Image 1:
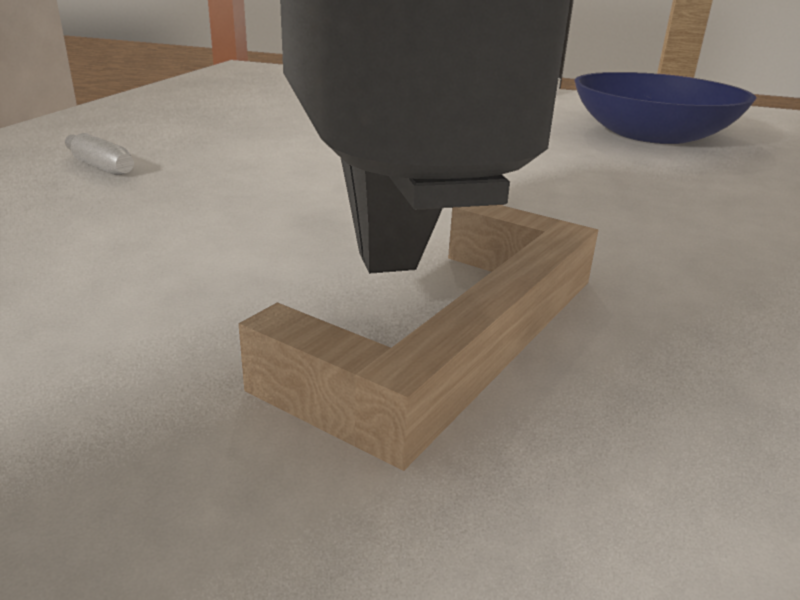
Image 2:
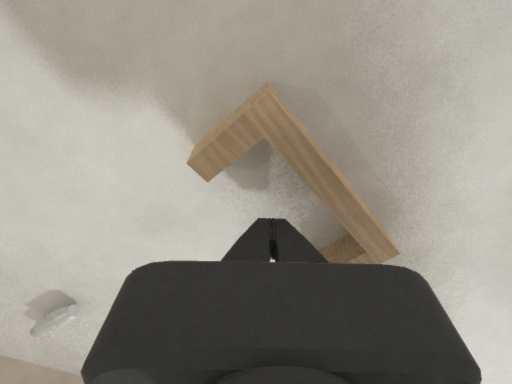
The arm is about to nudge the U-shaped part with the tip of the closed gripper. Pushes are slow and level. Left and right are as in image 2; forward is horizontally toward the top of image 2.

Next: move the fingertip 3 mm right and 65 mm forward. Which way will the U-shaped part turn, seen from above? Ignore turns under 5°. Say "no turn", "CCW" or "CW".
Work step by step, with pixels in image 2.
The push goes from (270, 228) to (280, 120).
In image 2, it goes mostly up.
The center of mass is at (314, 193). Projected to the push's height, it's at (316, 199).
The push's line passes left of the center of mass.
Pushing up, left of the center of mass, turns it clockwise.
Answer: CW
